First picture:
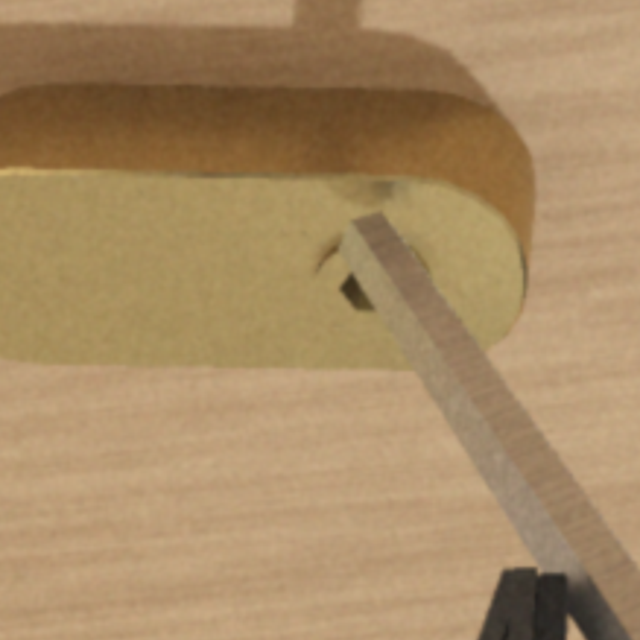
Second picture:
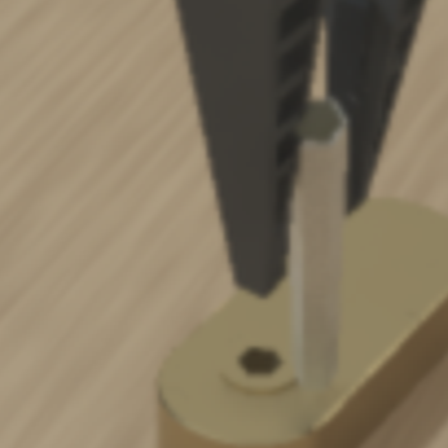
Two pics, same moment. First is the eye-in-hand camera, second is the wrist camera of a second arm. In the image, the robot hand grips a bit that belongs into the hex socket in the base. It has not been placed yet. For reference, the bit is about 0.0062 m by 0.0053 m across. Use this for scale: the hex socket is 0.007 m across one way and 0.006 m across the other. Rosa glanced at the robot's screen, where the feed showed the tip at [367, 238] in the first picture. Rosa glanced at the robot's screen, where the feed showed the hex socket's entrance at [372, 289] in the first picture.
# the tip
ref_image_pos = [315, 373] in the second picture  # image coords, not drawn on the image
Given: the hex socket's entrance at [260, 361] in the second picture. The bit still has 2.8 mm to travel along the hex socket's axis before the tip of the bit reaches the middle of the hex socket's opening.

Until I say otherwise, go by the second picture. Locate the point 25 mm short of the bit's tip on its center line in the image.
[315, 313]
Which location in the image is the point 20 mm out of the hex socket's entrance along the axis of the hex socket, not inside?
[263, 250]
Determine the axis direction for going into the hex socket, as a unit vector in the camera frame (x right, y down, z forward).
[0.01, 0.76, 0.65]
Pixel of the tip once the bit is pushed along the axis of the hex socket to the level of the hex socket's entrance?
[314, 387]
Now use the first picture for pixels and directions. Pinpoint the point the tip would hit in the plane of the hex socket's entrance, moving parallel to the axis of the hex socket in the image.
[371, 218]
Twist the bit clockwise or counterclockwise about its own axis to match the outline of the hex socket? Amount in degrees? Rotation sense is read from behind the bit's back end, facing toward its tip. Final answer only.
1° clockwise
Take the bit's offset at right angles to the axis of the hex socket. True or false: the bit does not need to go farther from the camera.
False
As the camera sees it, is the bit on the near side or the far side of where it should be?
the near side
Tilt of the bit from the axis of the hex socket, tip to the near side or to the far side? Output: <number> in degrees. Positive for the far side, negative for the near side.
22
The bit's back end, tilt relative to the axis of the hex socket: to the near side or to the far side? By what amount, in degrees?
22° to the near side
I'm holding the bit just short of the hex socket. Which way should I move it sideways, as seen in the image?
Right.
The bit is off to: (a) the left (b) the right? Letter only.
a
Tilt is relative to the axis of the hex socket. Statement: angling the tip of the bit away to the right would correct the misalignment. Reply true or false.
true
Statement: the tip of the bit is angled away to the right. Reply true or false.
false
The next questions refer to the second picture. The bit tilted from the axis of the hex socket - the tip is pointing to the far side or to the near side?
far side
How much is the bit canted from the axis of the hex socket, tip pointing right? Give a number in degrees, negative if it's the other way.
1
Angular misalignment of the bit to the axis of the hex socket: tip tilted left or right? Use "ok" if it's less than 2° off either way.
ok
